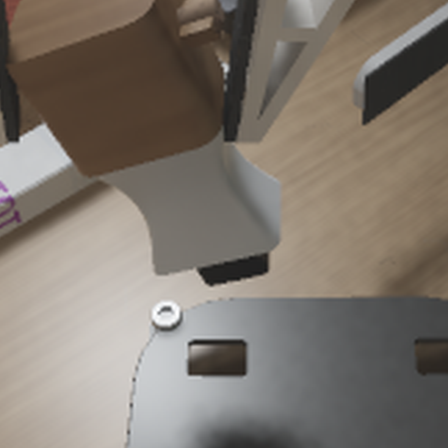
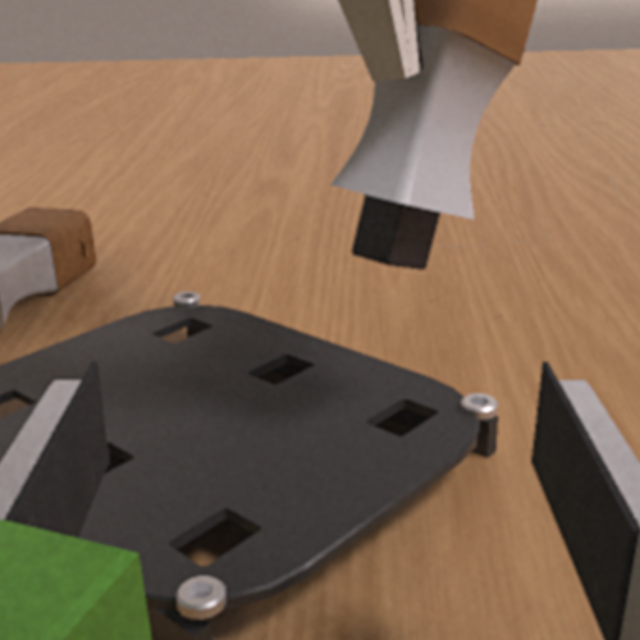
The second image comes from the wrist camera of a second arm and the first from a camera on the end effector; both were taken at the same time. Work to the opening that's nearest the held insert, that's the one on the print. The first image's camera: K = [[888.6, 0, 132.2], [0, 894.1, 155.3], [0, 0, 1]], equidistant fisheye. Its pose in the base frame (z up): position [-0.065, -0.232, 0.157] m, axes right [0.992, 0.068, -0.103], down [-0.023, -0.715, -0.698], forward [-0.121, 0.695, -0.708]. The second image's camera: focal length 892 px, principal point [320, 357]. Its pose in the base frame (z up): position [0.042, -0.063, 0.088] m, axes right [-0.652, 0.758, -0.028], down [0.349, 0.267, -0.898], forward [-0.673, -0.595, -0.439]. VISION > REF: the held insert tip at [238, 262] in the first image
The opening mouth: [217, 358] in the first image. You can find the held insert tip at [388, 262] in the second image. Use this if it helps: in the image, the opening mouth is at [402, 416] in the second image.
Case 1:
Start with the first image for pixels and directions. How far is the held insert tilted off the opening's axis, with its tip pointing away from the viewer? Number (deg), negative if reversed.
-3
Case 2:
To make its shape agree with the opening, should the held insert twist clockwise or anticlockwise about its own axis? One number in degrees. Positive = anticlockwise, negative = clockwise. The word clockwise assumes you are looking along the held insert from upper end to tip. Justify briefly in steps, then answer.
Across its tip, its midline runs from [209, 269] to [269, 255]
Matched to the opening, that would run from [209, 269] to [269, 255]
So it's rolled about 0°
Answer: 0
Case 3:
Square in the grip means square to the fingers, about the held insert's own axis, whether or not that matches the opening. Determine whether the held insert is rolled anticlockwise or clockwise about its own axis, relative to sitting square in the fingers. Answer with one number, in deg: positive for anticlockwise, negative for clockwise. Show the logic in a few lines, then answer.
Across its tip, its midline runs from [209, 269] to [269, 255]
Square in the fingers, that would run from [209, 272] to [269, 252]
So it's rolled about 8° clockwise
Answer: -8
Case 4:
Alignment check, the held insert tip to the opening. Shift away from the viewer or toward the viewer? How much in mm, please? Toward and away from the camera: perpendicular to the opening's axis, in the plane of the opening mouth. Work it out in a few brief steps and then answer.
The first image: tip at [238, 262], opening at [217, 358]
The second image: tip at [388, 262], opening at [402, 416]
Let g be the gap along the axis, d the offset away from the first image's camera, and s the offset to the right in the first image
s ≈ 4.4 mm
In the first image it looks 15.4 mm out along the axis: 0.52 g + 0.85 d - 0.02 s = 15.4
In the second image it looks 24.3 mm out along the axis: 0.87 g - 0.28 d - 0.41 s = 24.3
Solving: g = 30.0 mm, d = -0.1 mm
Answer: Away, 0.1 mm
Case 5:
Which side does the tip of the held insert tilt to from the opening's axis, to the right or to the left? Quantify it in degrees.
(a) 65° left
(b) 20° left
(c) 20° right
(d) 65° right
c
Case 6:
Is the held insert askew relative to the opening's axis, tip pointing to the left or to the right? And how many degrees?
Right, 20°
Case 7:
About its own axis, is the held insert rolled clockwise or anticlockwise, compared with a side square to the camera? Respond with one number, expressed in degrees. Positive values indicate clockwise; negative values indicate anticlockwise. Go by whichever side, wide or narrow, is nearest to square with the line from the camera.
+25
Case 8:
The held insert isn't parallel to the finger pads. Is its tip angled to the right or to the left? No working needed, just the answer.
Right
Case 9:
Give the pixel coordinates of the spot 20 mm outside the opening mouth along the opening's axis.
[214, 298]
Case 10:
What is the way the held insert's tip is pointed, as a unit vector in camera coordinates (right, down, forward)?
[0.44, 0.67, 0.59]
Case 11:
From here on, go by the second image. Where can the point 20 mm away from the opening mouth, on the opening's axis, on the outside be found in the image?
[404, 312]
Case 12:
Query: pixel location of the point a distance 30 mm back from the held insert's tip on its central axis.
[437, 69]
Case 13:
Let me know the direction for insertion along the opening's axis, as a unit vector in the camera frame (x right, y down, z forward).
[0.03, 0.90, 0.44]
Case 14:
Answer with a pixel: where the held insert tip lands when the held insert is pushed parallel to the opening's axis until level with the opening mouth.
[387, 426]
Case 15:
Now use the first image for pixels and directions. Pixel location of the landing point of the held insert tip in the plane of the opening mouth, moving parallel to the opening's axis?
[240, 358]
